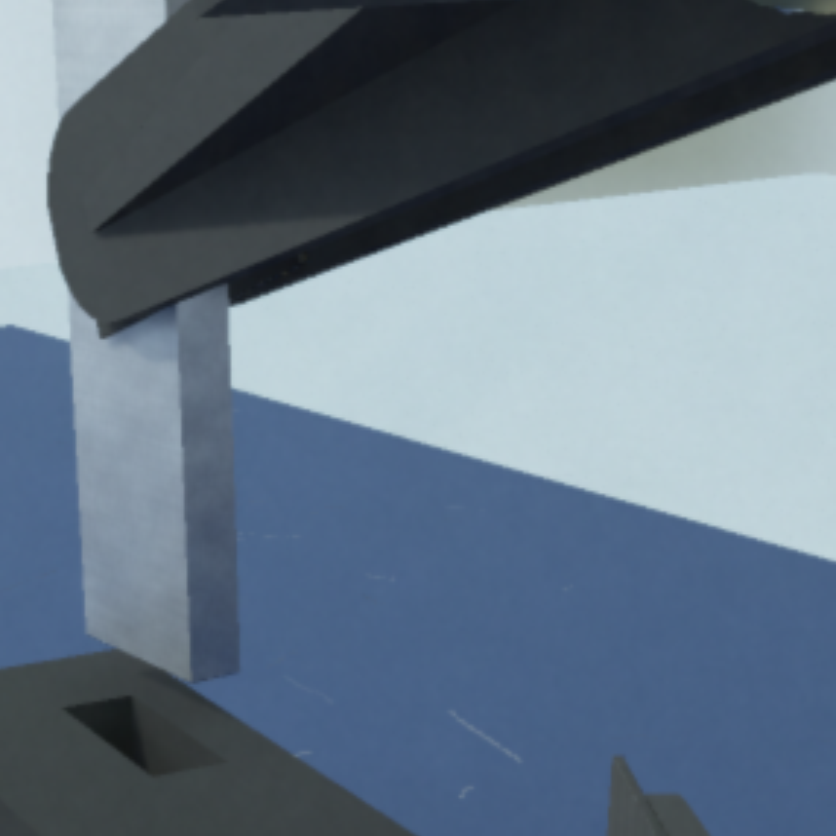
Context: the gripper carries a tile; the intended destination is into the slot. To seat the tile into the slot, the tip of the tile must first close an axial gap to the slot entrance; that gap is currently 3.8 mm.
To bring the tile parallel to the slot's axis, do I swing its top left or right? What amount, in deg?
0°

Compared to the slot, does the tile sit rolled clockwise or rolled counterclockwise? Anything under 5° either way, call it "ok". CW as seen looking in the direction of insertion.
counterclockwise
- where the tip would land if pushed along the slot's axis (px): [162, 694]

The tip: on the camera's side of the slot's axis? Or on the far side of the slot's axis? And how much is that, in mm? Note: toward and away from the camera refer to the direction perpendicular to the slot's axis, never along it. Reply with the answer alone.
10 mm to the far side

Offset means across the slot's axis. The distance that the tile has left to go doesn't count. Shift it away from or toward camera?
Toward
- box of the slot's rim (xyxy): [61, 695, 228, 777]
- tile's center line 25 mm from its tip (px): [149, 375]
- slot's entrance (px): [141, 733]

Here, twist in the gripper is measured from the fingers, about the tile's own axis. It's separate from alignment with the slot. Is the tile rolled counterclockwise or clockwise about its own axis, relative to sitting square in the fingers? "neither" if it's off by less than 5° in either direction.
neither
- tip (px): [161, 653]
